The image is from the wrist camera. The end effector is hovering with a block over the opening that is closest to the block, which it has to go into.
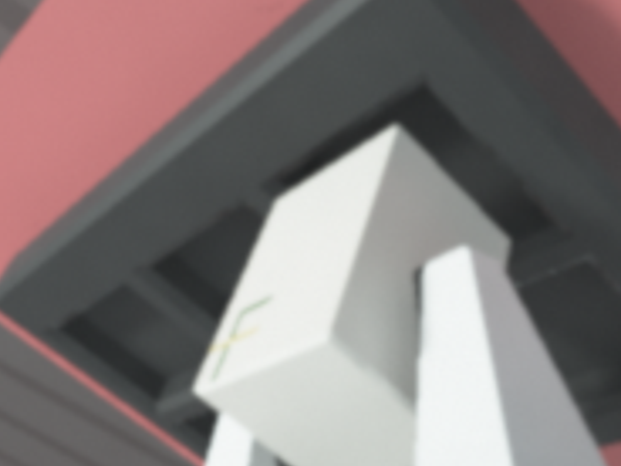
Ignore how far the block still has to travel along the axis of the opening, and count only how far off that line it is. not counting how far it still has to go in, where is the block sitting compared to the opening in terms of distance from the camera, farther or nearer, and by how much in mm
nearer, 1.7 mm
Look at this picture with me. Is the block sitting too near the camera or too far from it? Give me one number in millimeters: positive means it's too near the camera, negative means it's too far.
+1.7 mm
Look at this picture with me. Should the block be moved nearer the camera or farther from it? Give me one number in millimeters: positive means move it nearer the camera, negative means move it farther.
-1.7 mm
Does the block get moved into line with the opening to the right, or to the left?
right
